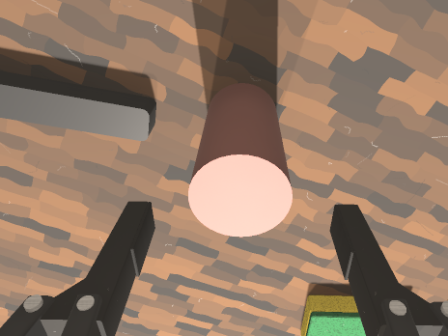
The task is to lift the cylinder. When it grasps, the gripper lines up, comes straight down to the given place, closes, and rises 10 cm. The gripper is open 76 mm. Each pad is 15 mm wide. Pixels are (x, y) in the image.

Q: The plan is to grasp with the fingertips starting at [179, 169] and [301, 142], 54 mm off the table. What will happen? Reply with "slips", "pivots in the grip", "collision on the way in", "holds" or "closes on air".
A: holds
